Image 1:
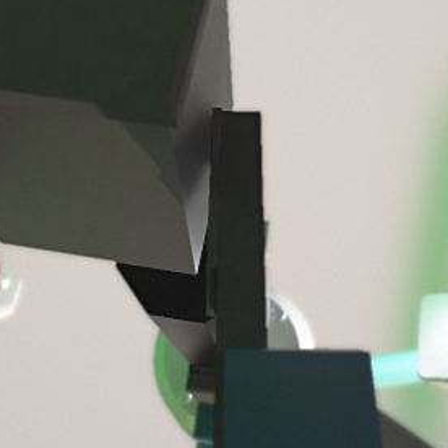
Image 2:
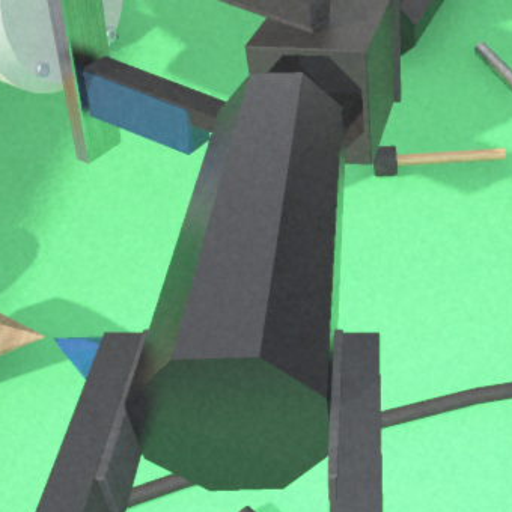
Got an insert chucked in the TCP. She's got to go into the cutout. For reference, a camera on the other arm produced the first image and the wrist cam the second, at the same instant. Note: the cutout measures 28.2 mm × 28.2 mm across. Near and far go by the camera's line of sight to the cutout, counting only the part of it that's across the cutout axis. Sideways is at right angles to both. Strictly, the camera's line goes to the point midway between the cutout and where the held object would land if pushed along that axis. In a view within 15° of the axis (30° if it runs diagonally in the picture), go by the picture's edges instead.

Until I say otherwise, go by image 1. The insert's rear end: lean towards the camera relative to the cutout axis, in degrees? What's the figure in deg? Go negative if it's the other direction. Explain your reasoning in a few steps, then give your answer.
Tip at (188, 249)
30 mm back along its center line: (202, 281)
If it were straight, that would be at (199, 303)
The difference has a component of 19.4 px farther from the camera
At about 4.12 px/mm, that's 19.4 / 4.12 = 4.7 mm
Its rear end leans asin(4.7 / 30) = 9° that way, so its tip points closer to the camera
Final answer: -9
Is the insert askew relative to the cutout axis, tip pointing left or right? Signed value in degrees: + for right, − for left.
-4
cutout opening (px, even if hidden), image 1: (122, 172)
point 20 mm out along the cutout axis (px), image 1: (138, 225)
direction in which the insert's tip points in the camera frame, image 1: [-0.05, -0.37, -0.93]
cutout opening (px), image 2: (310, 108)
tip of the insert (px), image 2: (283, 132)
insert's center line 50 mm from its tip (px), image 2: (261, 260)
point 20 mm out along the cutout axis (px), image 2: (292, 143)
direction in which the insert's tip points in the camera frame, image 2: [-0.03, -0.68, 0.73]
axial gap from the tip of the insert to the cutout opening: 31.0 mm
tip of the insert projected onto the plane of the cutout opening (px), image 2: (313, 77)
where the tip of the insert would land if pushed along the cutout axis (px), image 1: (174, 171)
